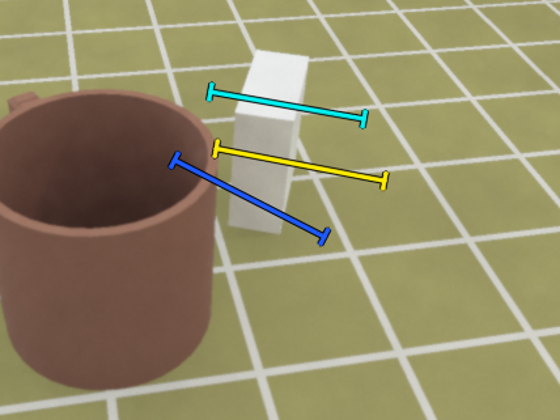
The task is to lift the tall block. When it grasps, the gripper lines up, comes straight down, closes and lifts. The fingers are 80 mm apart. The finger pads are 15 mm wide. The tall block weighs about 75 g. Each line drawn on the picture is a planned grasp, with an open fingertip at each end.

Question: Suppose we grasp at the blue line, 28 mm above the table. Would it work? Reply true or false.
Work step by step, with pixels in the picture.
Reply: Open fingertips: (174, 160) and (324, 236)
Way in: clear.
The fingers overlap it by 35 mm from their tips.
They meet a corner or a slope.
That's too steep for friction to hold.
Answer: false
